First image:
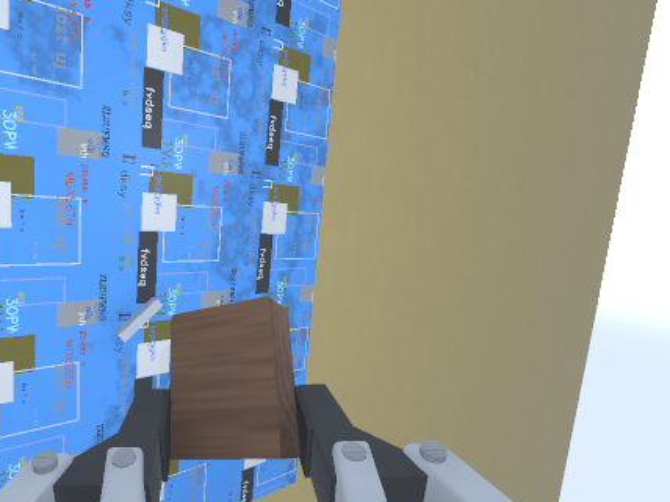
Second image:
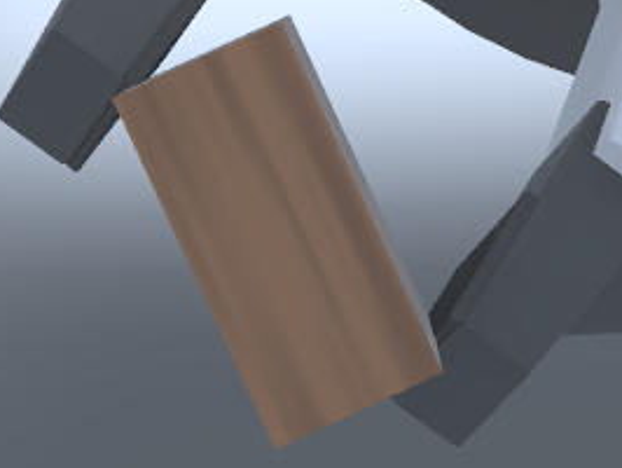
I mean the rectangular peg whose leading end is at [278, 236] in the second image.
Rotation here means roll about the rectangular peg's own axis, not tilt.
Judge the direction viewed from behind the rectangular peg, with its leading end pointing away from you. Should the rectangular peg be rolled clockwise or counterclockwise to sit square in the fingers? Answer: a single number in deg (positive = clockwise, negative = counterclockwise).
29
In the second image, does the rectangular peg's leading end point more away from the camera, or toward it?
Toward
